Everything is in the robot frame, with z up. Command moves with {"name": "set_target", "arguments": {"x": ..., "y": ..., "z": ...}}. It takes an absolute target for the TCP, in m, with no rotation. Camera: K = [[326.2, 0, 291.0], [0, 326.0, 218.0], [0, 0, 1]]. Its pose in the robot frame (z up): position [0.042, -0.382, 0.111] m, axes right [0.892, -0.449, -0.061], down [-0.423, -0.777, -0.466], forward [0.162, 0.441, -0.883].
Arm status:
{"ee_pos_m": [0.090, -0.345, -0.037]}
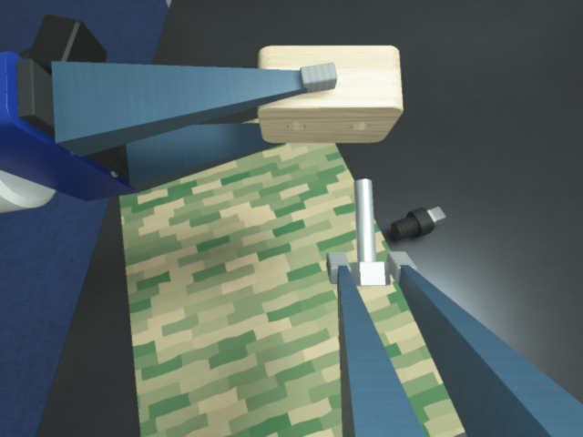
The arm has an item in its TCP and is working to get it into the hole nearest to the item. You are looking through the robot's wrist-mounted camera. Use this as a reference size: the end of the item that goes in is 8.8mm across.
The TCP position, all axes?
[0.090, -0.345, -0.037]
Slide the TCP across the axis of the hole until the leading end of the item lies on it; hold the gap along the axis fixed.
{"name": "set_target", "arguments": {"x": 0.090, "y": -0.345, "z": -0.037}}
